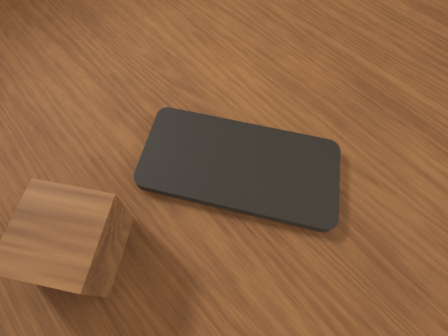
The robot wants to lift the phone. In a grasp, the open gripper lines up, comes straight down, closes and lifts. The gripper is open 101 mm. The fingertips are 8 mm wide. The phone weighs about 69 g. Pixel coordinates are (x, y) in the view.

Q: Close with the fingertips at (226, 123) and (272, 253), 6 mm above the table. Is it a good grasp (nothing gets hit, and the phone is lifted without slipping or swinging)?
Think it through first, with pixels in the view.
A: Way in: a finger hits the phone at (230, 120).
Answer: No
